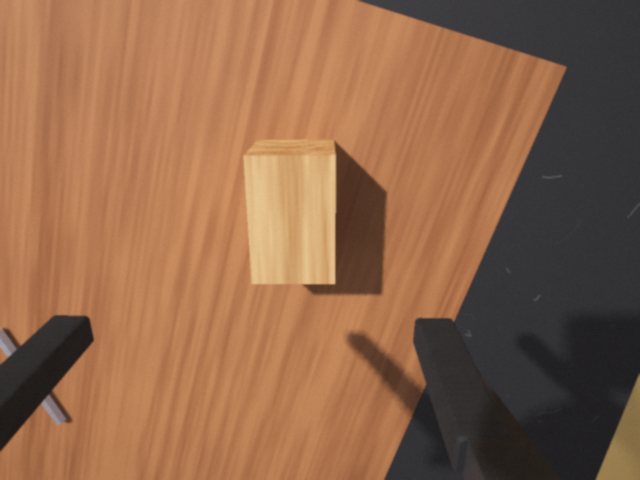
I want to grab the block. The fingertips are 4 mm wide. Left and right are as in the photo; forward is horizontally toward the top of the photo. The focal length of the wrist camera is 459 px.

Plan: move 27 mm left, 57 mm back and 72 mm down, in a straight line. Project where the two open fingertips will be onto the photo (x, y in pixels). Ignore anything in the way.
[133, 354] and [307, 355]

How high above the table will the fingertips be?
44 mm

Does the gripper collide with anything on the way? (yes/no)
no

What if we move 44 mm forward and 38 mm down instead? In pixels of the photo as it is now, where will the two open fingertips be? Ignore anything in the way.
[130, 114] and [400, 115]

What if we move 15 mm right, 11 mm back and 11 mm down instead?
[177, 343] and [461, 345]

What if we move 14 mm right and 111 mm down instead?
[240, 198] and [401, 198]
